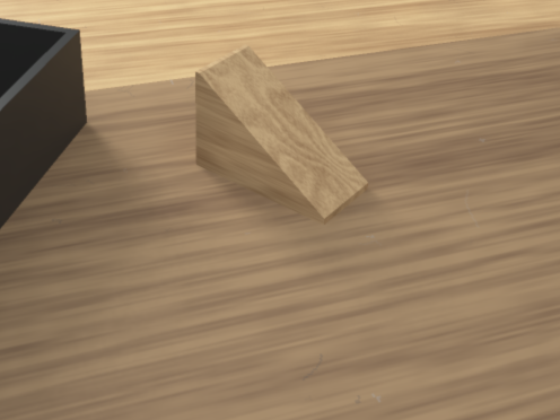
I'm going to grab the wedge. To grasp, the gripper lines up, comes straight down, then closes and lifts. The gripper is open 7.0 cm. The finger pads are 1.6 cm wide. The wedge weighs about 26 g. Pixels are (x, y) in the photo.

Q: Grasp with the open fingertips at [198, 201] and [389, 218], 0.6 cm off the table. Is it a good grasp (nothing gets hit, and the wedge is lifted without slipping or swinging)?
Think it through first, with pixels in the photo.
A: Way in: clear.
The fingers overlap it by 0.7 cm from their tips.
They meet a corner or a slope.
That's too steep for friction to hold.
Answer: No
